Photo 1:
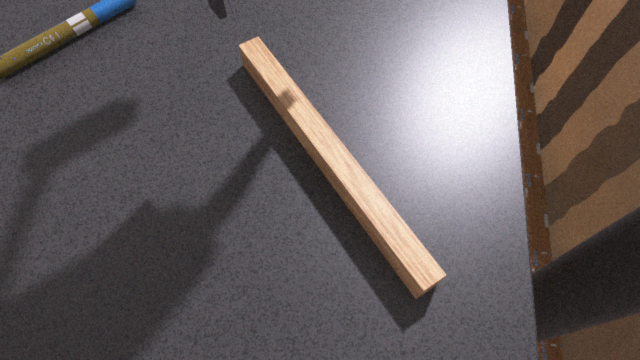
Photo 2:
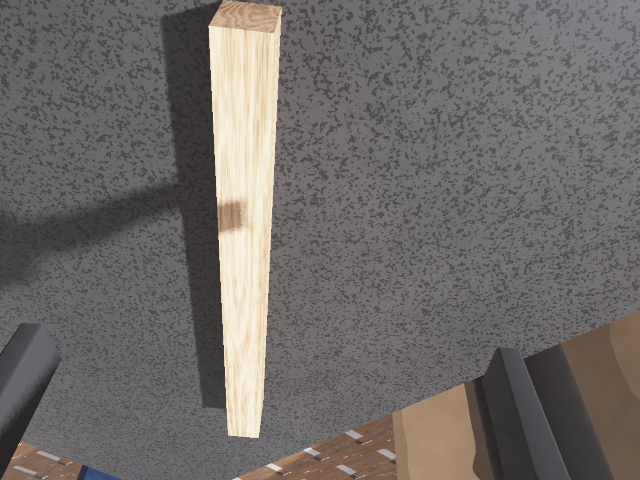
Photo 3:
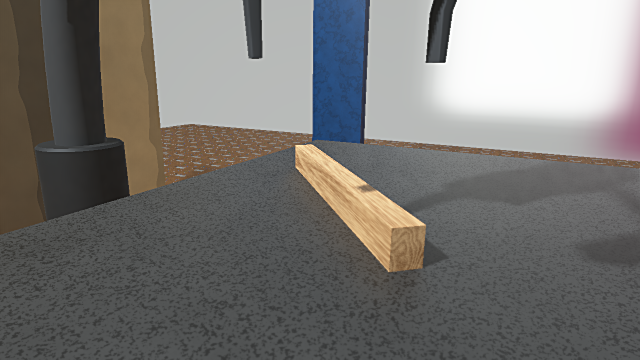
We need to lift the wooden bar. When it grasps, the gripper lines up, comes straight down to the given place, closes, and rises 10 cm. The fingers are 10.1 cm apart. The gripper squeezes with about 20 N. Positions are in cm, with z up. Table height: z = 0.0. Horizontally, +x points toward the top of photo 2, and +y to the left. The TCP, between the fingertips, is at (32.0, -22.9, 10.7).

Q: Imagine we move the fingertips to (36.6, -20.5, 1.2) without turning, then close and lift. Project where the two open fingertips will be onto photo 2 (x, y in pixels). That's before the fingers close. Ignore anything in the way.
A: (55, 2) and (377, 19)

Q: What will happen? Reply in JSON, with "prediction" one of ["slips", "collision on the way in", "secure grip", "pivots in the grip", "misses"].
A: {"prediction": "secure grip"}
